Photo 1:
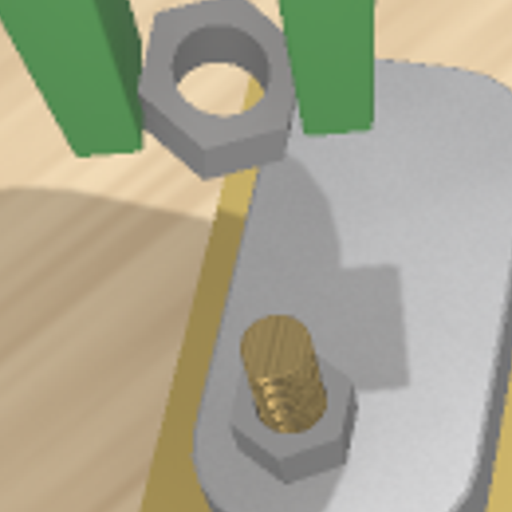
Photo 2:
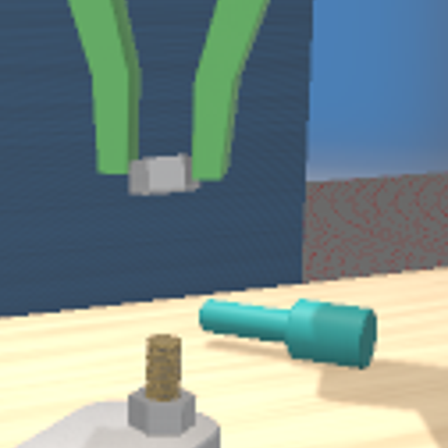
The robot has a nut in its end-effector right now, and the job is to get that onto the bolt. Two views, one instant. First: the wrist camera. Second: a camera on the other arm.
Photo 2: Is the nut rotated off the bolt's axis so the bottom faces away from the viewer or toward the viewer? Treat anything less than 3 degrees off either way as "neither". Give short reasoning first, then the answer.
If it were straight, the nut would be seen about 79° from end-on
It's seen about 93° from end-on
Its back end leans 93 - 79 = 14° away from the viewer, so its bottom points toward the viewer
So: Toward

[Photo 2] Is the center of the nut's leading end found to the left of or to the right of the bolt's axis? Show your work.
Bottom at (165, 191), bolt at (164, 339)
Gap along the axis ≈ 33.3 mm
Pushed straight on, it lands at (160, 345)
Its miss has a component of 3.5 px to the left
Scale that way ≈ 4.67 px/mm
Offset = 3.5 / 4.67 = 0.7 mm
So: Left

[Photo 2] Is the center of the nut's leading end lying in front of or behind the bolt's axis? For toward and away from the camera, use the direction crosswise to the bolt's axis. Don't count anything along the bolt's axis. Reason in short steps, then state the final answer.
Photo 2: bottom at (165, 191), bolt at (164, 339)
Photo 1: bottom at (220, 106), bolt at (275, 344)
Let g be the gap along the axis, d the offset away from photo 2's camera, and s the offset to the right in photo 2
s ≈ -0.7 mm
In photo 2 it looks 30.6 mm out along the axis: 0.96 g + 0.28 d = 30.6
In photo 1 it looks 21.4 mm out along the axis: 0.52 g - 0.85 d = 21.4
Solving: g = 33.3 mm, d = -4.8 mm
So: In front
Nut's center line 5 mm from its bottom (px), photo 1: (221, 79)
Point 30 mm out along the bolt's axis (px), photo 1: (229, 173)
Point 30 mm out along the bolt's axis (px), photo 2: (168, 202)
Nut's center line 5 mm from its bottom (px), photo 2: (163, 167)
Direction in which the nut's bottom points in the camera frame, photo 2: [0.09, 0.99, -0.12]
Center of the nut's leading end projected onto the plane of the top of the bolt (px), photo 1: (272, 306)

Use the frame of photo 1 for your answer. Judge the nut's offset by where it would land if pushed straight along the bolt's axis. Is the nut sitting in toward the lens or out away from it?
out

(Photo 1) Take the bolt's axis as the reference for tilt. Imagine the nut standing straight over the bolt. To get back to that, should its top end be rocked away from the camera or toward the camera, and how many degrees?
Away from the camera, 14 degrees.

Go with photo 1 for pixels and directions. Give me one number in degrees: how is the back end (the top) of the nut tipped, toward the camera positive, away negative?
+14°
